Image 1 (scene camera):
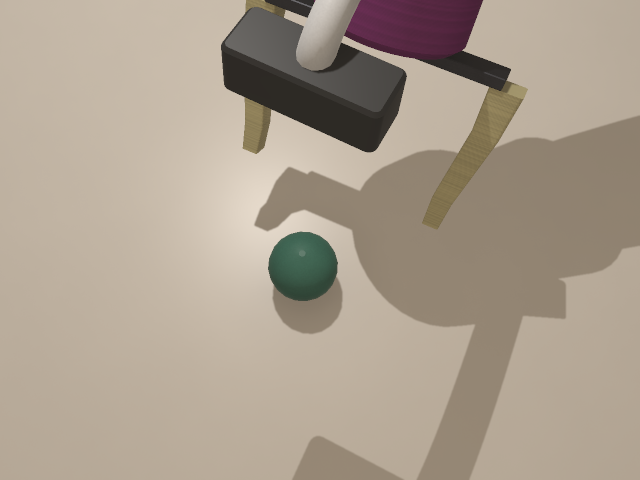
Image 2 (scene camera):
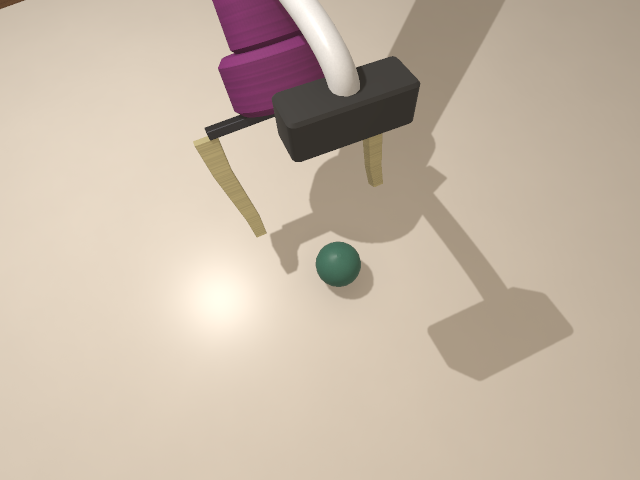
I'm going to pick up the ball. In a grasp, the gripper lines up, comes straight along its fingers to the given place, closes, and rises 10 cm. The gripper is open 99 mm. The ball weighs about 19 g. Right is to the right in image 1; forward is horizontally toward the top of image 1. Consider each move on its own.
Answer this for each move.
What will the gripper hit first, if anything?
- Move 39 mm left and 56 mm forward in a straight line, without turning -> Nothing
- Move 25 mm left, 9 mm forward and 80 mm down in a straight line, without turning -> The table
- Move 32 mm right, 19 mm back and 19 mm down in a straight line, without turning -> Nothing
